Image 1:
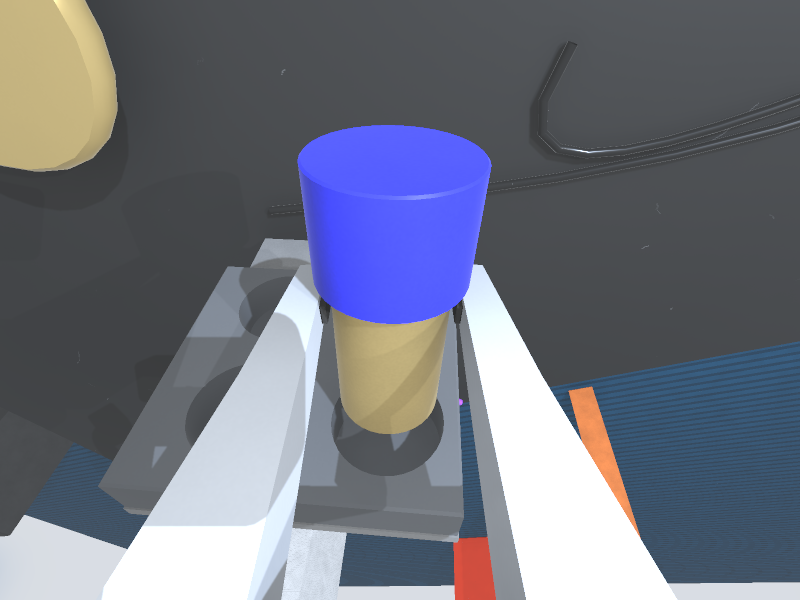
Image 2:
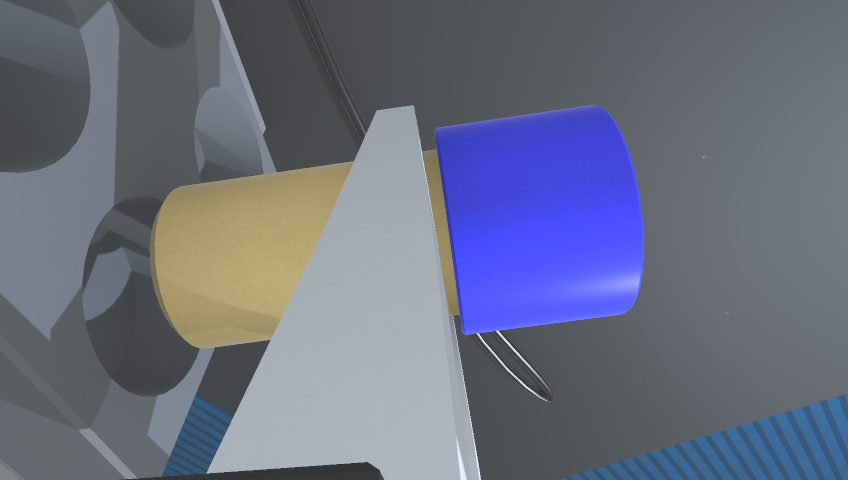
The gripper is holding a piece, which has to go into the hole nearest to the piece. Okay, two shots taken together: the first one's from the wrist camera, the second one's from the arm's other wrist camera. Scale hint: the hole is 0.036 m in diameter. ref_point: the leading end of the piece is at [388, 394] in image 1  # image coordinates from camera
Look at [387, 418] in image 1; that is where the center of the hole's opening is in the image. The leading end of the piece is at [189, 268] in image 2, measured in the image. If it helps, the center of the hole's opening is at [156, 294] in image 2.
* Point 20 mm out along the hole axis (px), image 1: [386, 383]
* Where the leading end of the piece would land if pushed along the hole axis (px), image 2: [169, 270]
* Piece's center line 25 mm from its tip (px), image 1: [390, 340]
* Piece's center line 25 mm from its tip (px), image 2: [318, 250]
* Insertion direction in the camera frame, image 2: [-0.99, 0.10, 0.12]
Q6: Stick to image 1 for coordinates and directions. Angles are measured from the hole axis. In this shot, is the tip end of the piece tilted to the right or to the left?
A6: It's tilted to the left.
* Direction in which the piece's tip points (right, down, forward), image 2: [-0.99, 0.14, 0.04]
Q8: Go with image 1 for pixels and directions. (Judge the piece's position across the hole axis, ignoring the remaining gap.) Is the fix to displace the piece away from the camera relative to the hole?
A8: No
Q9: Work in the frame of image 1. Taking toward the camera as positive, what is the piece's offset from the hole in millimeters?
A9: -6.3 mm
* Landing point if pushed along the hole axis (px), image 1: [388, 401]
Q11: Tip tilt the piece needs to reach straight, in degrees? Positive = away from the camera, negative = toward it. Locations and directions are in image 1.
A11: +4°
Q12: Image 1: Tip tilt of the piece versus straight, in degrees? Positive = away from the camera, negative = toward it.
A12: -4°
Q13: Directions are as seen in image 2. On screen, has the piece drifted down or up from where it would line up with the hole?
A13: Up
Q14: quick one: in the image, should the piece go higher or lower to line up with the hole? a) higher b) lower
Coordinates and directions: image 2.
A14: b
